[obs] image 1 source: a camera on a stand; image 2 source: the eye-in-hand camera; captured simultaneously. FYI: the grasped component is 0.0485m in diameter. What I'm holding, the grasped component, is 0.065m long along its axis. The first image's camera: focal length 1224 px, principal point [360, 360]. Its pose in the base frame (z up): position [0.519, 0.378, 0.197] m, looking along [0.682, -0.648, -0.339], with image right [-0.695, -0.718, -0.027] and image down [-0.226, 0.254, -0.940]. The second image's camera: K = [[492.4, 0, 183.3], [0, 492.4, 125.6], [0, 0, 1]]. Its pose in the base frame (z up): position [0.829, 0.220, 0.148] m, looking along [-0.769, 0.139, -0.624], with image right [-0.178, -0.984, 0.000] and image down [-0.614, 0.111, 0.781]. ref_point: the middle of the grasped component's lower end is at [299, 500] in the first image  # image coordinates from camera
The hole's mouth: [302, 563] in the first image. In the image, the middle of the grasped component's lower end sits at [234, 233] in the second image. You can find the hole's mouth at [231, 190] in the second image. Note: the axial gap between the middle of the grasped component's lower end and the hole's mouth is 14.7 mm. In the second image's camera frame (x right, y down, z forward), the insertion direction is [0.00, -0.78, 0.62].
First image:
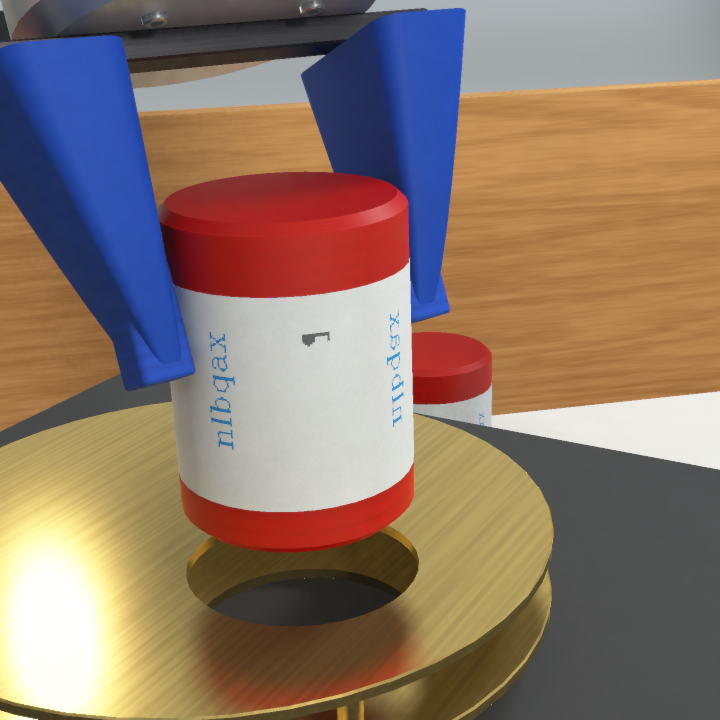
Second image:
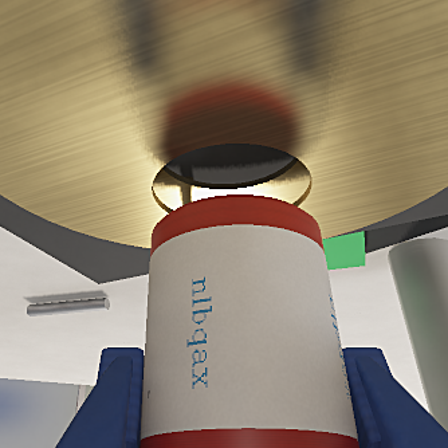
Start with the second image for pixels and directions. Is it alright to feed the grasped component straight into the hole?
Yes. It's lined up and straight, so slide it straight in.
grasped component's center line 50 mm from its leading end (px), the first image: [285, 270]
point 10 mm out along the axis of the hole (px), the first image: [300, 521]
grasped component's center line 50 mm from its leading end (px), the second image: [246, 433]
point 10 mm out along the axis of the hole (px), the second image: [233, 219]
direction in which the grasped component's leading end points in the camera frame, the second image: [0.01, -0.78, 0.62]
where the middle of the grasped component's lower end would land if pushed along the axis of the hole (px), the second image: [231, 190]
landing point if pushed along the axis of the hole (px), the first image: [302, 562]
